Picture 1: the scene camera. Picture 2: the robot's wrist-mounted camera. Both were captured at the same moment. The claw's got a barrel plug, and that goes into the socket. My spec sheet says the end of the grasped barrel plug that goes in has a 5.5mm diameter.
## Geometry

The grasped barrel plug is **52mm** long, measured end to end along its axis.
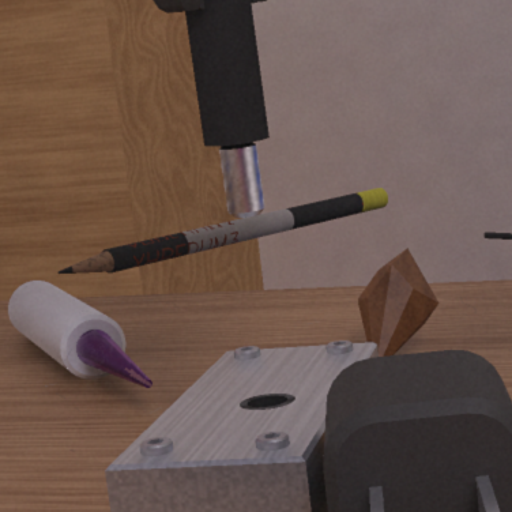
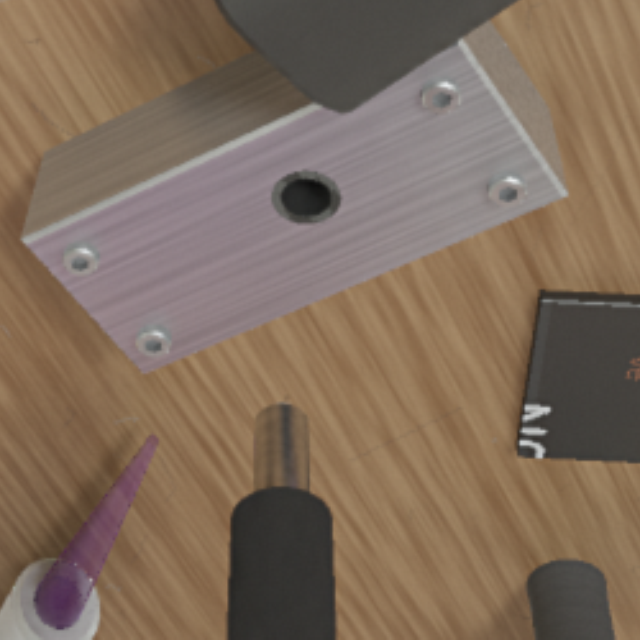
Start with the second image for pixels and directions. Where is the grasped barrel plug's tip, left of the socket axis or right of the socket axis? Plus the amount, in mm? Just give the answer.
Left, 2.1 mm
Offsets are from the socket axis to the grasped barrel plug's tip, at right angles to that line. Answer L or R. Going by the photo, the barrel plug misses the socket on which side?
L
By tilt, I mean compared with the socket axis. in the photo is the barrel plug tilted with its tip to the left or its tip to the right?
left
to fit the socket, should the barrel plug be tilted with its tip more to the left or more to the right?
right
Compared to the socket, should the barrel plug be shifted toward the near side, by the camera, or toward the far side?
Toward the near side, 1.9 mm.
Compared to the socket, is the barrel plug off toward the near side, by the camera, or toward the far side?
Toward the far side, 1.9 mm.
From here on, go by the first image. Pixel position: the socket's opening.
(267, 401)
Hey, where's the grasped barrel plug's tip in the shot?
(247, 215)
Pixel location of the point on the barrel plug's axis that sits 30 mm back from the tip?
(218, 9)
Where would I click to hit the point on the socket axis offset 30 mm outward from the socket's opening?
(243, 202)
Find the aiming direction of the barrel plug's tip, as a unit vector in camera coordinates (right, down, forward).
[0.12, 0.97, 0.20]
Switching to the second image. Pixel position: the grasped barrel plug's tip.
(281, 415)
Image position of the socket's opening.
(306, 197)
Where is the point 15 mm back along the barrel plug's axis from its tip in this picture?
(281, 563)
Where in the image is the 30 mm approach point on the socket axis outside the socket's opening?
(302, 423)
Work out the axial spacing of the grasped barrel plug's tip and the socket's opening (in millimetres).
27.7 mm
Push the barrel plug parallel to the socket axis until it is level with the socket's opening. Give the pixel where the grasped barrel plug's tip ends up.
(288, 209)
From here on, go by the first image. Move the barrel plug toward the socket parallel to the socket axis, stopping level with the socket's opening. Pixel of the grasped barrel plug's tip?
(268, 396)
